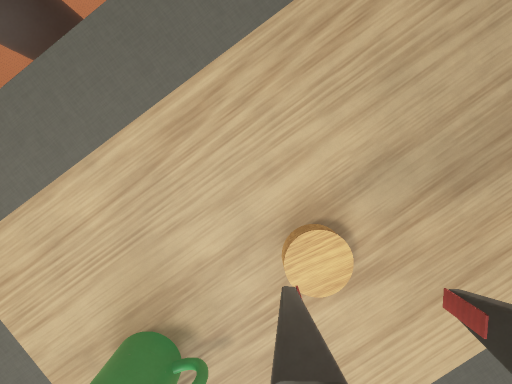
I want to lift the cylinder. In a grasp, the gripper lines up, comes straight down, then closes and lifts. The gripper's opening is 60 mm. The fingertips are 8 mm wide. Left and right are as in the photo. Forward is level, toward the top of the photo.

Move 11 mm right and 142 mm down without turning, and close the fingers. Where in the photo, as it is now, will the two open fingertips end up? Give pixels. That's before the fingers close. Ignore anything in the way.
(288, 226) and (354, 227)

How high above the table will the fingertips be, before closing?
7 mm

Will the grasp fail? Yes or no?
Yes

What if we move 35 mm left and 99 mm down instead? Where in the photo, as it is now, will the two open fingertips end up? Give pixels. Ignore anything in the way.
(234, 237) and (313, 238)

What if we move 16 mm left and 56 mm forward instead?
(258, 160) and (409, 162)
